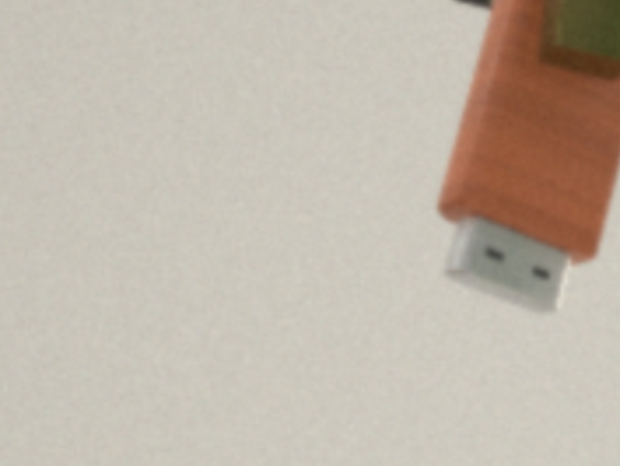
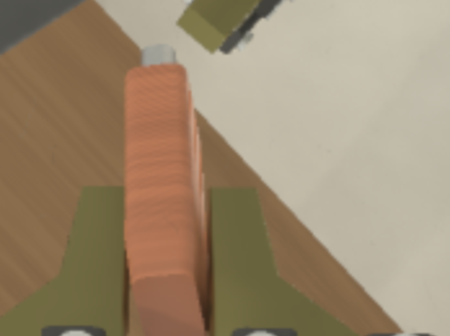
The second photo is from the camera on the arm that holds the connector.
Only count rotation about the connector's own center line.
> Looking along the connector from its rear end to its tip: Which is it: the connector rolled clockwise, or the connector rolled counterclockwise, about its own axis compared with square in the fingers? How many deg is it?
counterclockwise, 8.1 deg
